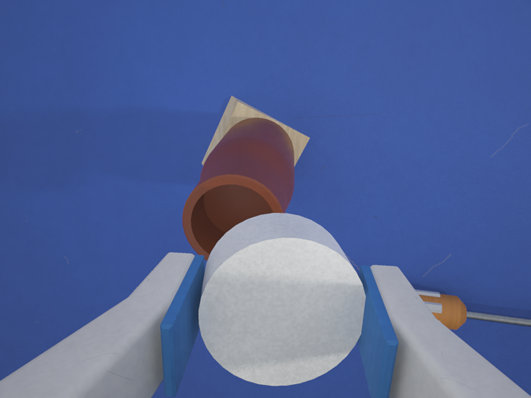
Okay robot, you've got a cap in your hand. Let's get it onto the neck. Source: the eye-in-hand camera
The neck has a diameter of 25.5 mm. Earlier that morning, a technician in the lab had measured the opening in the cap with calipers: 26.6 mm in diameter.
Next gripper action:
Tilt the cap's back end 7° to the left and 5° away from the viewer, pivoting on its leading end. Move the cap 12 mm to the left and 4 mm toward the viewer. Then push it straight on.
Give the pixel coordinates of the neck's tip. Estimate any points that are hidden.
x=232, y=224
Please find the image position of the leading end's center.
x=276, y=280
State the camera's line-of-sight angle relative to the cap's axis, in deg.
29
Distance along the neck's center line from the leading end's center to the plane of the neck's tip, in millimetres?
14 mm
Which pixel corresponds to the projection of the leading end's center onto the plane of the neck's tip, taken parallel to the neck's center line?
x=278, y=250
